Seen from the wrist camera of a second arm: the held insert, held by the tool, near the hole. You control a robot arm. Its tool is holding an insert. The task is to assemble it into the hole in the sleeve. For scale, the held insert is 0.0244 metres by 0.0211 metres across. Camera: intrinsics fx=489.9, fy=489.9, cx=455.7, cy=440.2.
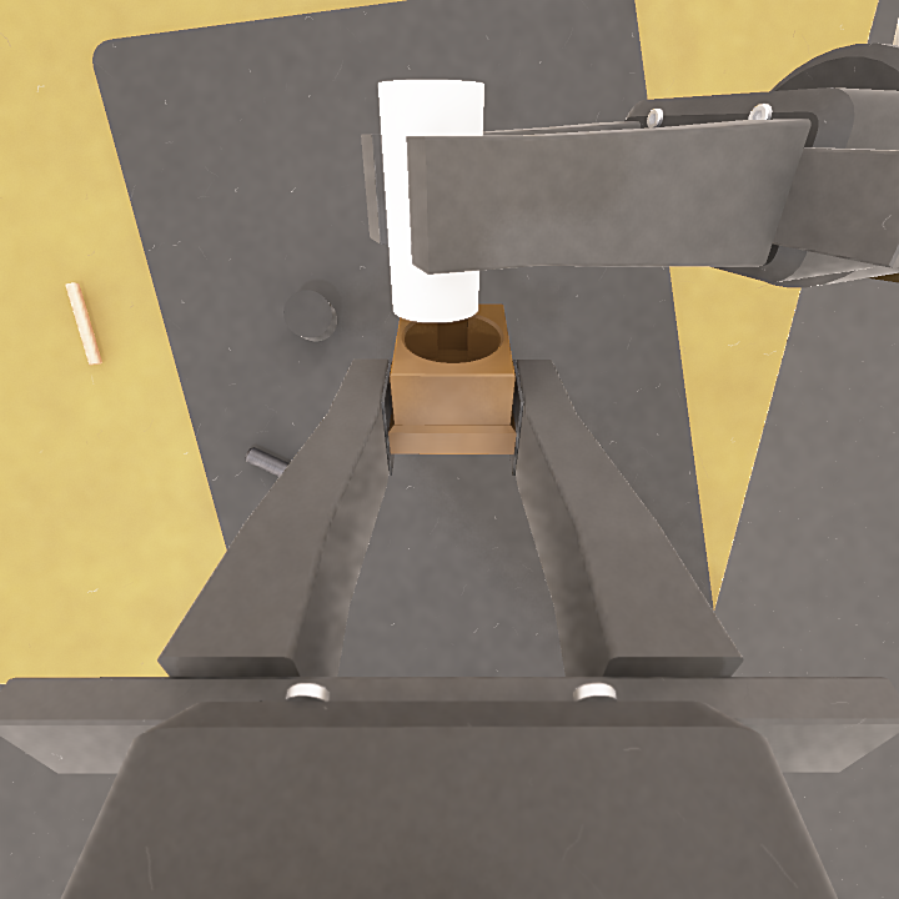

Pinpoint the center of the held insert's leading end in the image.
[435, 308]
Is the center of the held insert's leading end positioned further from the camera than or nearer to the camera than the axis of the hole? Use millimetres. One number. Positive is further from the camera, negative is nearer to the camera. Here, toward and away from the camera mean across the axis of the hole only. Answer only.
4.8
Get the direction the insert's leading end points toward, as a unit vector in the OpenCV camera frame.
[0.00, 0.84, 0.54]
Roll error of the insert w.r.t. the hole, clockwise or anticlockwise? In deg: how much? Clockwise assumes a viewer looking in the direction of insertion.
clockwise, 8°
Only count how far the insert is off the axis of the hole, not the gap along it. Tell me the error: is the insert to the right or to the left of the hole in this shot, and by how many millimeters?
To the left, 4.1 millimeters
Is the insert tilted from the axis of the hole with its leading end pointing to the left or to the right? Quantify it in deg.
0°
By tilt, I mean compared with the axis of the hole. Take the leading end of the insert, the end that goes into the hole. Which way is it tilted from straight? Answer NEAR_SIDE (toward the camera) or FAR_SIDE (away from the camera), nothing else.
NEAR_SIDE
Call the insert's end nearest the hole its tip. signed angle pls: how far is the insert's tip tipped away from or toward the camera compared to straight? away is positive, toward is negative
-9°
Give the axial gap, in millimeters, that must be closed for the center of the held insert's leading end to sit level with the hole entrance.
4.8 mm
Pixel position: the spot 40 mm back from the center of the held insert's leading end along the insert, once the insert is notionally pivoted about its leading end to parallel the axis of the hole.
[431, 118]
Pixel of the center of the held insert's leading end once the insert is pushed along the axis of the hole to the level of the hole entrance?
[436, 325]
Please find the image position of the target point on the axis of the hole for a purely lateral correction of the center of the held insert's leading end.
[452, 317]
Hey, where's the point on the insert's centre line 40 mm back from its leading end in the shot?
[432, 115]
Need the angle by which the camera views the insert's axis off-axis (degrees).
73°
